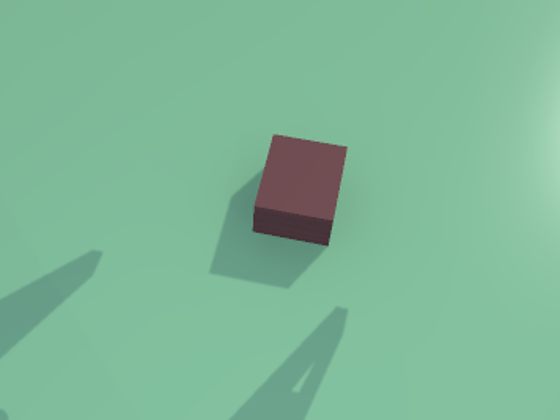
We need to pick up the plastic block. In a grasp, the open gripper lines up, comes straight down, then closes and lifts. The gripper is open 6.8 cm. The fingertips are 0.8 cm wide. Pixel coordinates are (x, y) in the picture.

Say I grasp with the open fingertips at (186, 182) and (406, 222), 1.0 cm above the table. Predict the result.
It's held firmly, and lifts cleanly.
